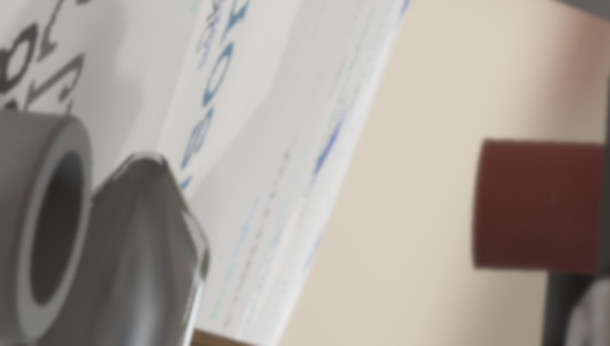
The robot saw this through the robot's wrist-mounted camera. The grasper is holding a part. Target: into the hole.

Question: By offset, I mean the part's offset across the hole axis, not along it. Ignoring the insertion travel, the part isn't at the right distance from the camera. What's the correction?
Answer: Move it farther from the camera.

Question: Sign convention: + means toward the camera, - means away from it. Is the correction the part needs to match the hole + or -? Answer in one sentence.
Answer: The correction is -.

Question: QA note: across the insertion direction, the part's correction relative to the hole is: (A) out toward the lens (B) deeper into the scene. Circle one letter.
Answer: B

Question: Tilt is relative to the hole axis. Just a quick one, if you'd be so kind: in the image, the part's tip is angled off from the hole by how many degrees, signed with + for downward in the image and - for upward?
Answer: +2°

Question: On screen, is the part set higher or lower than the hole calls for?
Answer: higher

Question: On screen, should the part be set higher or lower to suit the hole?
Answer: lower

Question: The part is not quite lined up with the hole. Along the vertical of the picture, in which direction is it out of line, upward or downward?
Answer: Upward

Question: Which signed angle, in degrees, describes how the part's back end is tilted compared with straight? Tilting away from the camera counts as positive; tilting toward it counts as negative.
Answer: -12°

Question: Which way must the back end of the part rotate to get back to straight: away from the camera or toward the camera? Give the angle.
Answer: Away from the camera, 12°

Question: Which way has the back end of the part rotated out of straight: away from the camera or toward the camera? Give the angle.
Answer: Toward the camera, 12°
